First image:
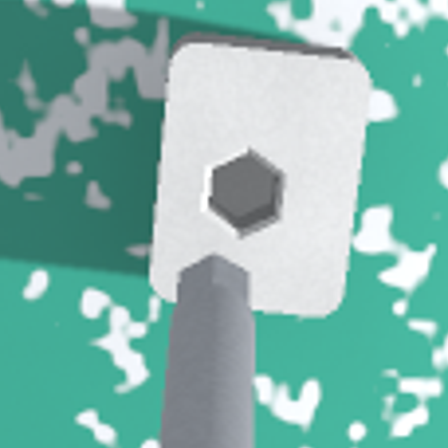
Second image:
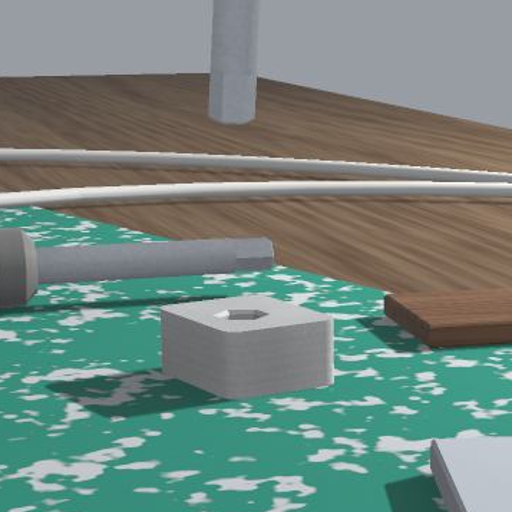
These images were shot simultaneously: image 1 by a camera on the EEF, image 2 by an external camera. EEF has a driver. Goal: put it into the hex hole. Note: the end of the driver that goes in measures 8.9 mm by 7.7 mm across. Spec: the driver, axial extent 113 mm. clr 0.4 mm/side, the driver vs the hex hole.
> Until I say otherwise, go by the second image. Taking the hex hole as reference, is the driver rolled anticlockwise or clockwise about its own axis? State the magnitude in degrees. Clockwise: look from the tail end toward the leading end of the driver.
6° anticlockwise
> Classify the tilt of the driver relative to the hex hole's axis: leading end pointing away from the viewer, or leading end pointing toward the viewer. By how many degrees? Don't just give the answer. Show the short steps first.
If it were straight, the driver would be seen about 85° from end-on
It's seen about 76° from end-on
Its tail end leans 85 - 76 = 9° toward the viewer, so its leading end points away from the viewer
So: 9° away
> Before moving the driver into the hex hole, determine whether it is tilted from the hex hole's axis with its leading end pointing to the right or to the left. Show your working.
Leading end at (231,119)
10 mm back along its center line: (233,68)
If it were straight, that would be at (230,67)
The difference has a component of 3.6 px to the right
At about 5.28 px/mm, that's 3.6 / 5.28 = 0.7 mm
Its tail end leans asin(0.7 / 10) = 4° that way, so its leading end points to the left
So: left
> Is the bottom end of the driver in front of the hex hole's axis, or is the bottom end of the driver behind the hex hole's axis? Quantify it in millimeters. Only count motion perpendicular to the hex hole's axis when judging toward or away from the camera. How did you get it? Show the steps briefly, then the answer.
Leading end at (231,119), hex hole at (241,314)
Gap along the axis ≈ 39.4 mm
Pushed straight in, it lands at (235,320)
Its miss has a component of 5.6 px toward the viewer
Scale that way ≈ 1.01 px/mm
Offset = 5.6 / 1.01 = 5.5 mm
So: 5.5 mm in front
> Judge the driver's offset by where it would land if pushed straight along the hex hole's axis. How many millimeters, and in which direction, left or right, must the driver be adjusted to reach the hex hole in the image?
1.2 mm, right
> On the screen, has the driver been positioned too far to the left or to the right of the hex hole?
It has been positioned too far to the left.
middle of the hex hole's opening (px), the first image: (243,193)
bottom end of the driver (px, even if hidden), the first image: (214,289)
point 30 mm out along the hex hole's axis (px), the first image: (250,237)
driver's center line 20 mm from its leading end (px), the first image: (210,362)
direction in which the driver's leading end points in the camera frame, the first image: [0.03, -0.56, 0.83]
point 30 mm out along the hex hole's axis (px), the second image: (238,165)
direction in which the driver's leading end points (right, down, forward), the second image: [-0.09, 0.93, 0.35]
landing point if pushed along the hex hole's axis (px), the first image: (210,224)
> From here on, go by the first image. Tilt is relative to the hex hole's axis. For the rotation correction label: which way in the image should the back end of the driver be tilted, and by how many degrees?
Right, 2°
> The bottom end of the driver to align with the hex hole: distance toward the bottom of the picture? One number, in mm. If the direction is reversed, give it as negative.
-3.9
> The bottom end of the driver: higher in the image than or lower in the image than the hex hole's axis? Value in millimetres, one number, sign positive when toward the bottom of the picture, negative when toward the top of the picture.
3.9
